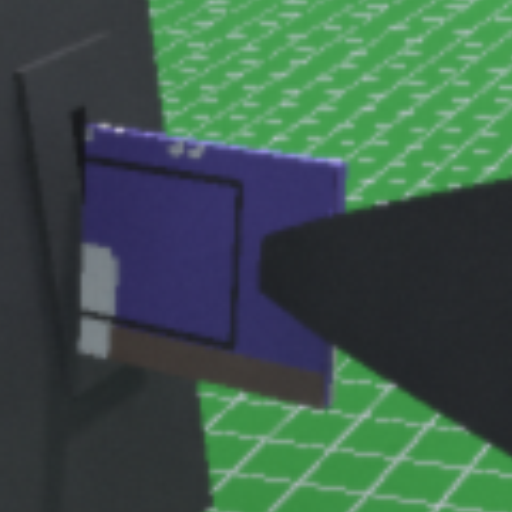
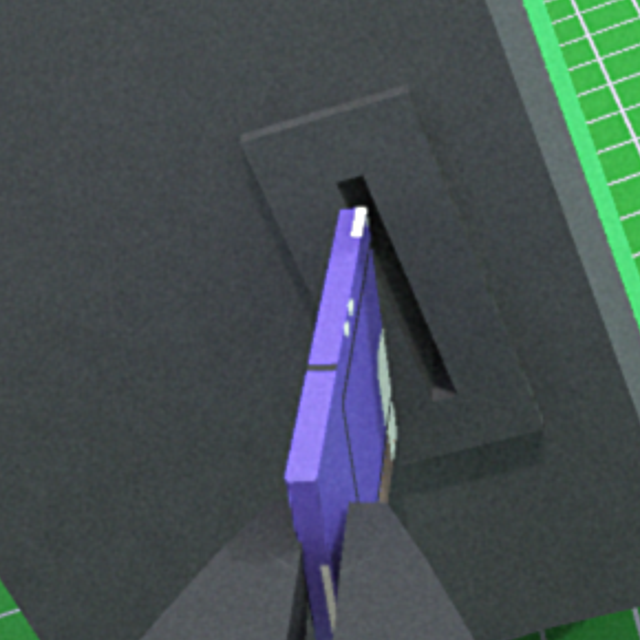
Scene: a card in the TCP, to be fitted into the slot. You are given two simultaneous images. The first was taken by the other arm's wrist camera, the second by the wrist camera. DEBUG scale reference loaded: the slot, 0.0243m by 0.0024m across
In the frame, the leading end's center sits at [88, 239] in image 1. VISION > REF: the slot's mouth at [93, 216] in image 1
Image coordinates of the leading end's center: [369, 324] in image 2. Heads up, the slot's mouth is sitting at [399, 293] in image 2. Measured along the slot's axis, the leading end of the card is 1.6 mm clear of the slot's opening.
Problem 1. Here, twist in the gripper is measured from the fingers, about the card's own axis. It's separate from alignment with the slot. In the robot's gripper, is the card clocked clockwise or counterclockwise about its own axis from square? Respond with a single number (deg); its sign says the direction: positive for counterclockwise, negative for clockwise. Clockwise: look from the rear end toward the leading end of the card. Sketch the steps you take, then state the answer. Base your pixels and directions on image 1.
Across its leading end, its midline runs from [84, 349] to [92, 126]
Square in the fingers, that would run from [76, 351] to [100, 126]
So it's rolled about 6° counterclockwise
So: 6

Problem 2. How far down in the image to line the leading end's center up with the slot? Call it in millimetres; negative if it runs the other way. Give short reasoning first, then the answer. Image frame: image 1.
Leading end at [88, 239], slot at [93, 216]
Gap along the axis ≈ 1.6 mm
Pushed straight in, it lands at [76, 237]
Its miss has a component of 22.7 px down in the image
Scale that way ≈ 9.39 px/mm
Offset = 22.7 / 9.39 = 2.4 mm
So: -2.4

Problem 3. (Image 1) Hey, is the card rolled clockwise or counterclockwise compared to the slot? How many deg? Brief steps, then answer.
Across its leading end, its midline runs from [84, 349] to [92, 126]
Matched to the slot, that would run from [103, 342] to [72, 131]
So it's rolled about 14° clockwise
So: 14° clockwise

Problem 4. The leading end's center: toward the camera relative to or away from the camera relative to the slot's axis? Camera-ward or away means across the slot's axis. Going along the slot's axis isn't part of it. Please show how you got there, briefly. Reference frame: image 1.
Image 1: leading end at [88, 239], slot at [93, 216]
Image 2: leading end at [369, 324], slot at [399, 293]
Let g be the gap along the axis, d the offset away from image 1's camera, and s the offset downward in image 1
s ≈ 2.4 mm
In image 1 it looks -0.1 mm out along the axis: 0.78 g + 0.63 d = -0.1
In image 2 it looks -2.4 mm across the axis (right is positive): 1.0 d - 0.06 s = -2.4
Solving: g = 1.7 mm, d = -2.3 mm
So: toward

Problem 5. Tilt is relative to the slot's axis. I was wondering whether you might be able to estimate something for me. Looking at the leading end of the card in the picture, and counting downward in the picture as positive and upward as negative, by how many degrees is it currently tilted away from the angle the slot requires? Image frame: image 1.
-2°
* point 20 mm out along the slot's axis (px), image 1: [245, 239]
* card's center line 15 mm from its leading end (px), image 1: [198, 260]
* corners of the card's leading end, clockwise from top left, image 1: [85, 126], [98, 125], [91, 348], [78, 351]
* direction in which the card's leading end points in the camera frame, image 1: [-0.80, -0.15, 0.59]
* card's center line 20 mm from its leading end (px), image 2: [343, 487]
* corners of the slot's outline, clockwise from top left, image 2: [335, 182], [362, 174], [458, 395], [432, 402]
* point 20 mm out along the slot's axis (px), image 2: [390, 447]
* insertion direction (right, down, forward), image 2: [0.04, -0.48, 0.88]
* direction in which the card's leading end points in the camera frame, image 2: [0.09, -0.50, 0.86]
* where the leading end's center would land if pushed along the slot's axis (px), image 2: [370, 313]

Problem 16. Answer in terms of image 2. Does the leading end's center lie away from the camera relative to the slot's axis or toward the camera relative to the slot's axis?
away

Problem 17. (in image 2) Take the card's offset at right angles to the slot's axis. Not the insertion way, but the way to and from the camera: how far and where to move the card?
2.3 mm closer to the camera
